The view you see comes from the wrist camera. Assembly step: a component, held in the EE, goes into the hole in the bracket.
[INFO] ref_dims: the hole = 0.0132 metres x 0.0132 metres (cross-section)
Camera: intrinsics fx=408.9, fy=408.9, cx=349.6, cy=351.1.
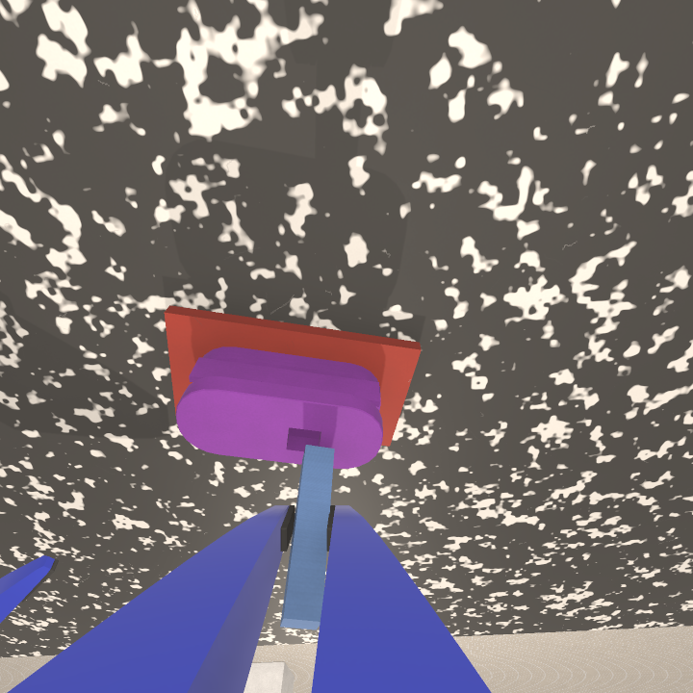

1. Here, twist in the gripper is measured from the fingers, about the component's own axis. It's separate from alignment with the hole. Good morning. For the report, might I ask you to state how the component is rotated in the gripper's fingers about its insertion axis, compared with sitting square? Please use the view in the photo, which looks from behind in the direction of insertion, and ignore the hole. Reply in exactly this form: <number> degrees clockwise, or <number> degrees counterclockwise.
12 degrees clockwise
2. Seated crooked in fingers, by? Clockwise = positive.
+12°
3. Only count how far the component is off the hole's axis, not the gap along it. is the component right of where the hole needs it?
yes
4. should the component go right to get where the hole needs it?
no
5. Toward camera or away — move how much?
4 mm toward the camera.
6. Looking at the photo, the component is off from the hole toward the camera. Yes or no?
No
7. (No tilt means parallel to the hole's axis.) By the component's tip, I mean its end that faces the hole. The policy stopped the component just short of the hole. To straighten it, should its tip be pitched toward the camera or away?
Its tip should be pitched away from the camera.
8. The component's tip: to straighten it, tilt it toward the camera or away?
Away, by 10°.
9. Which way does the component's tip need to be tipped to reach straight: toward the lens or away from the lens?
Away from the lens, by 10°.
